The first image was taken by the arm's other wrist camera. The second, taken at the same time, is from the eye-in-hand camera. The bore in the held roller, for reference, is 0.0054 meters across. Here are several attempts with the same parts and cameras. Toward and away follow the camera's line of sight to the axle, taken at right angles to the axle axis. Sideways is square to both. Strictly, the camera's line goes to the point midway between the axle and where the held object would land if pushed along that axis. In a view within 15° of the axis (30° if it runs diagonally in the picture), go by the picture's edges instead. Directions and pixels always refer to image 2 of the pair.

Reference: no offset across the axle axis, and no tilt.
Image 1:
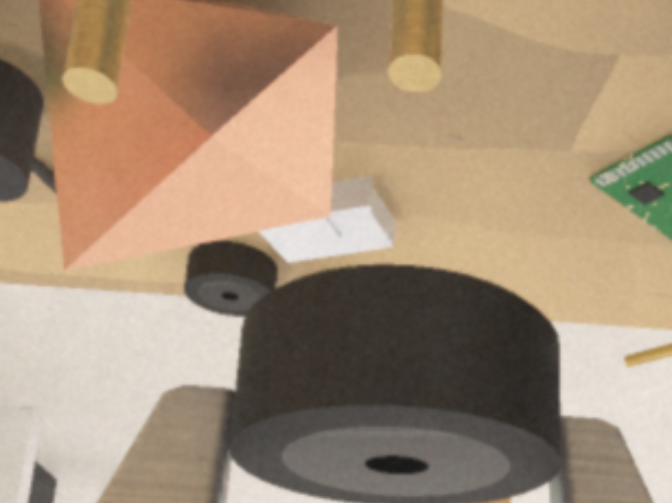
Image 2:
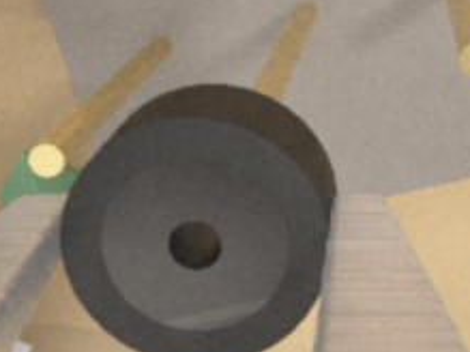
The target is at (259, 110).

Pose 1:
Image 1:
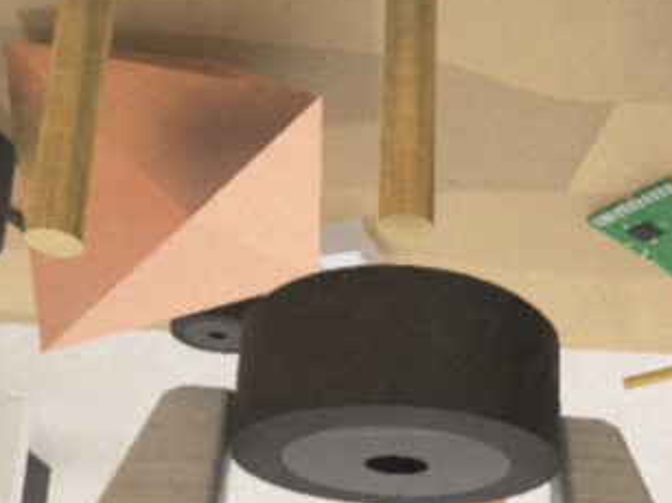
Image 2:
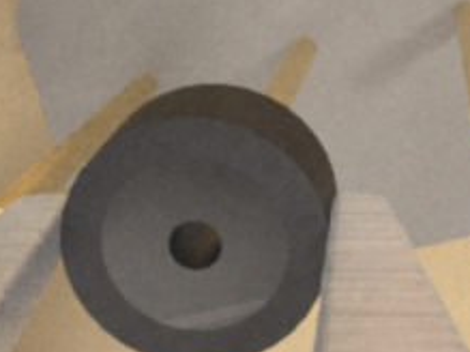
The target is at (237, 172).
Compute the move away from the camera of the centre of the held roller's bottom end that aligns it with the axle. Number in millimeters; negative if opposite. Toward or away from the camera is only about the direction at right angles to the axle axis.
1.1

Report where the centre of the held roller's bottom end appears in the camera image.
(218, 195)

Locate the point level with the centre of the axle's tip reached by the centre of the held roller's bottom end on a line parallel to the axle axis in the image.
(237, 162)

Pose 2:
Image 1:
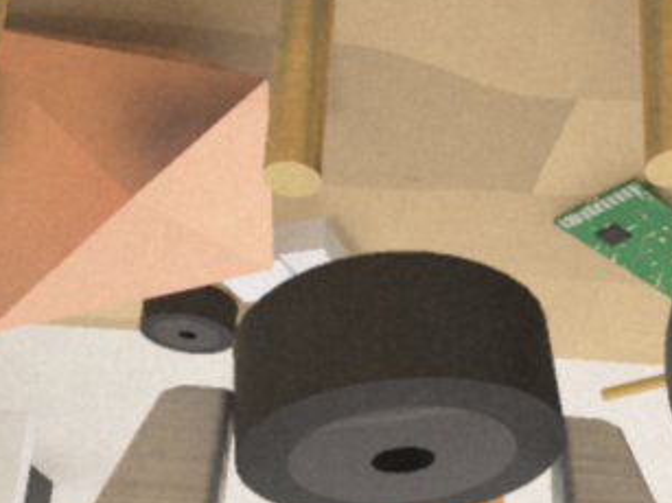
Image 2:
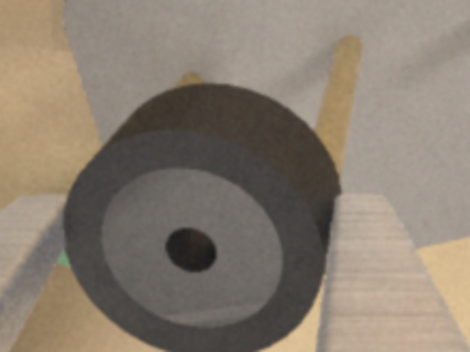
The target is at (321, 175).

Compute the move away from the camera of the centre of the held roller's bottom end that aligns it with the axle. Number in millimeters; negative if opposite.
0.7

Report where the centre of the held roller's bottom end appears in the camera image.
(225, 188)

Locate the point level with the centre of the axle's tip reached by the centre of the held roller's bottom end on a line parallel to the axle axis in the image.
(245, 146)

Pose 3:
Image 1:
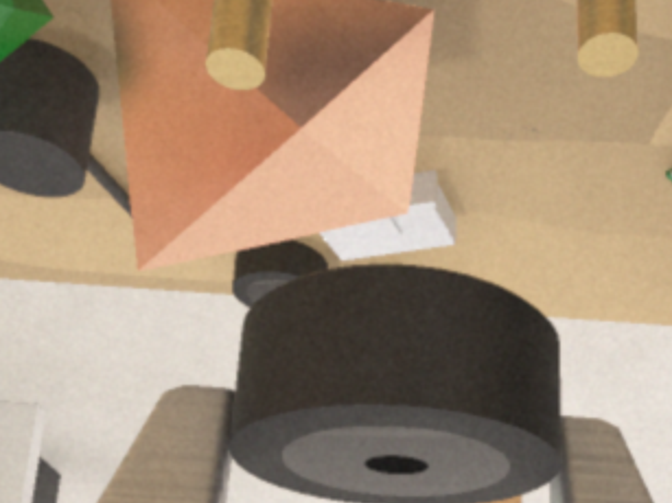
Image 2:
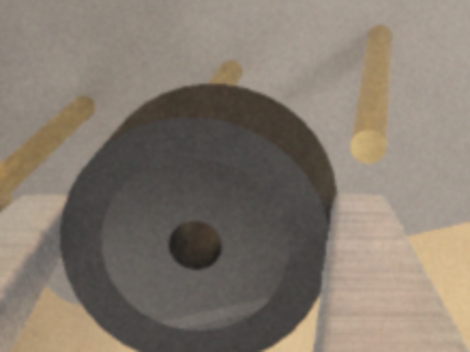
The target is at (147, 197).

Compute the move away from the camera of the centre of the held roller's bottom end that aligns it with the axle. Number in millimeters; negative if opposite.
17.1

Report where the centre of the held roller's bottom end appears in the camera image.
(218, 195)

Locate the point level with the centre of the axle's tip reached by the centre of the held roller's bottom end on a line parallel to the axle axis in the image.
(252, 124)
